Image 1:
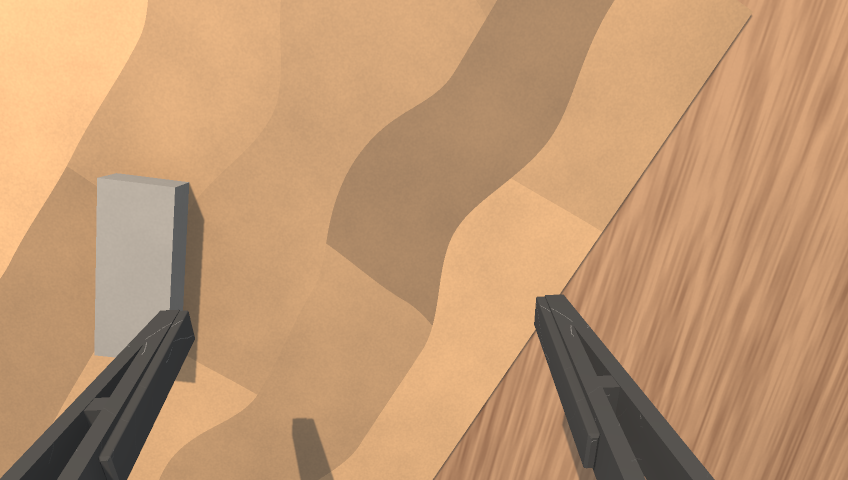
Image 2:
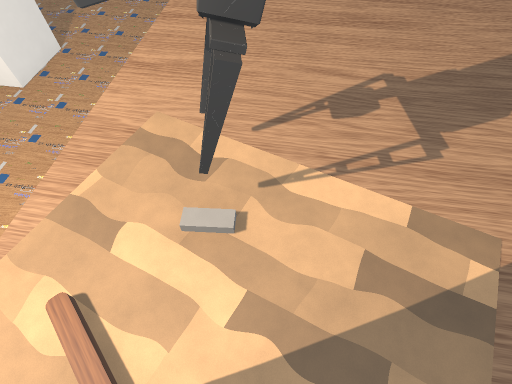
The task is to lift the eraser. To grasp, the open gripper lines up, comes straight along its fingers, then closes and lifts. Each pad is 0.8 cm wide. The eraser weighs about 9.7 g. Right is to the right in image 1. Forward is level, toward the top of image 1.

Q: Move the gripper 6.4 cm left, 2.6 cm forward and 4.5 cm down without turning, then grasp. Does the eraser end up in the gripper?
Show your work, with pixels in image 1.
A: Open fingertips: (6, 184) and (279, 174)
Their height above the table: 0.5 cm
Way in: clear.
The fingers overlap it by 0.7 cm from their tips.
Width at the pads: 2.1 cm
Once gripped, the pads press on it about 5° from head-on.
Weight: about 9.7 g
Center of mass: (142, 268)
The pads can hold that.
Answer: Yes

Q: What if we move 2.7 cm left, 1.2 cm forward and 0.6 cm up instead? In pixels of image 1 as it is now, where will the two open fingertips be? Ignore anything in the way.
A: (46, 281) and (415, 267)

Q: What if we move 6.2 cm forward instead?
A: (166, 30) and (546, 20)

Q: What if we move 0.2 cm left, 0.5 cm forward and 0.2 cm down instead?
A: (184, 297) and (525, 284)

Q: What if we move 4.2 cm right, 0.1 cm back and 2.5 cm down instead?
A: (384, 293) and (668, 282)

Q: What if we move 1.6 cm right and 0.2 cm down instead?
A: (266, 320) and (601, 306)

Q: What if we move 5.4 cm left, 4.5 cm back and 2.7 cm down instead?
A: (43, 443) and (318, 431)
